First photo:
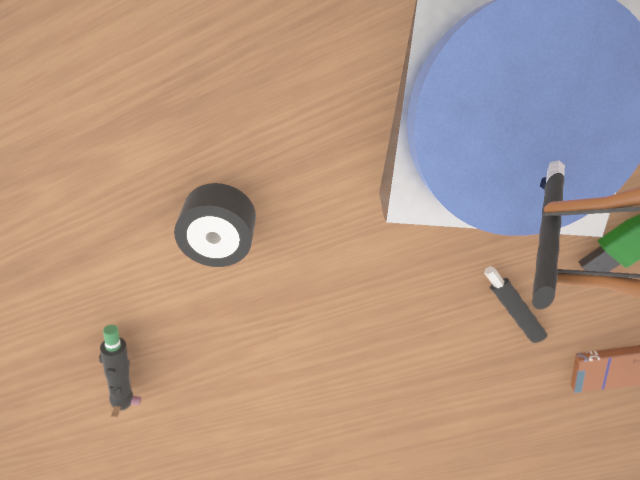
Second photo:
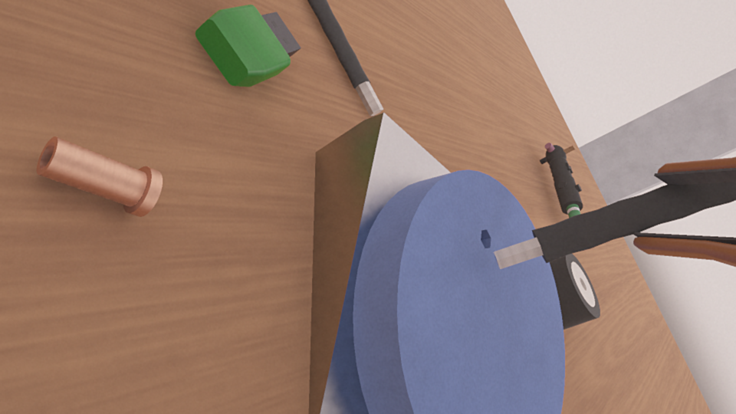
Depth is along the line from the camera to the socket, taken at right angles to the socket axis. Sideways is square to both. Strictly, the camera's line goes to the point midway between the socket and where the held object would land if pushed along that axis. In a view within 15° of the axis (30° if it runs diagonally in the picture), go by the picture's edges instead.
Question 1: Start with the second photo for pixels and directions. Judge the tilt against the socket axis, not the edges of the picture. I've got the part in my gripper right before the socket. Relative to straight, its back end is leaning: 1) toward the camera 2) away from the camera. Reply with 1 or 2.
2
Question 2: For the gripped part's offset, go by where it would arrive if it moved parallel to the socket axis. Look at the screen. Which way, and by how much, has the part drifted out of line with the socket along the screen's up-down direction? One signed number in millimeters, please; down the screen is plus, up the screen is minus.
+5.7 mm
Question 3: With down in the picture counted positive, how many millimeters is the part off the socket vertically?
5.7 mm
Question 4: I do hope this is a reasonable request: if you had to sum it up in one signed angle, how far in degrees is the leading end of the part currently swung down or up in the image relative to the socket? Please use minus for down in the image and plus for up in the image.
-9.8°
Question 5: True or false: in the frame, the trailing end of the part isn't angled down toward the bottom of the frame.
True
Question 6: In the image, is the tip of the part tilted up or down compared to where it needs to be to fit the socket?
down
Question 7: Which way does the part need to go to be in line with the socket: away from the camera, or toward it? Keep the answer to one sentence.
It needs to go away from the camera.
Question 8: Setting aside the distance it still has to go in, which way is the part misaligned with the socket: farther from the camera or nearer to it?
Nearer
